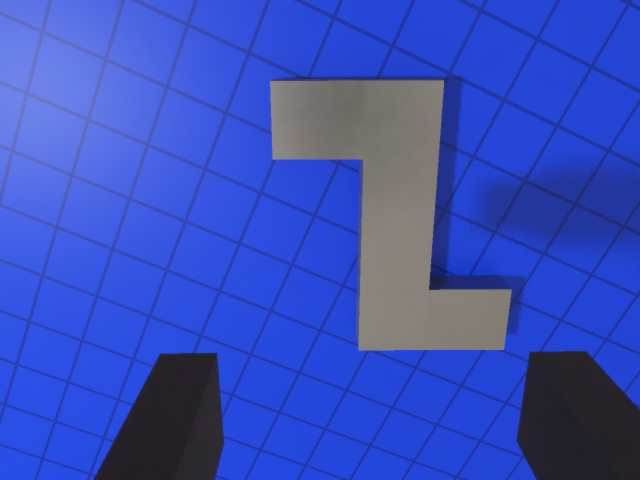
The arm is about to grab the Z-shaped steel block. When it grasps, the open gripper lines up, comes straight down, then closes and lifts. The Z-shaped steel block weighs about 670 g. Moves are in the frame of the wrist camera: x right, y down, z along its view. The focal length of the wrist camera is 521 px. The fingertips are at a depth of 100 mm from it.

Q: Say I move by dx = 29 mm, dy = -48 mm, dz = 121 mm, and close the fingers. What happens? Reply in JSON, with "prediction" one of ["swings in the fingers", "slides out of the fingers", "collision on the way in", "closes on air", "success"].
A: {"prediction": "success"}

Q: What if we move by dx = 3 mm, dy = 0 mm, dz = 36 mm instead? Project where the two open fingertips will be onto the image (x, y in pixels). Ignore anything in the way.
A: [259, 355] and [479, 354]

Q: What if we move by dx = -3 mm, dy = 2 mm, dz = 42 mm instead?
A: [241, 356] and [450, 355]

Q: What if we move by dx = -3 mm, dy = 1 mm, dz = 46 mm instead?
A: [243, 348] and [446, 347]
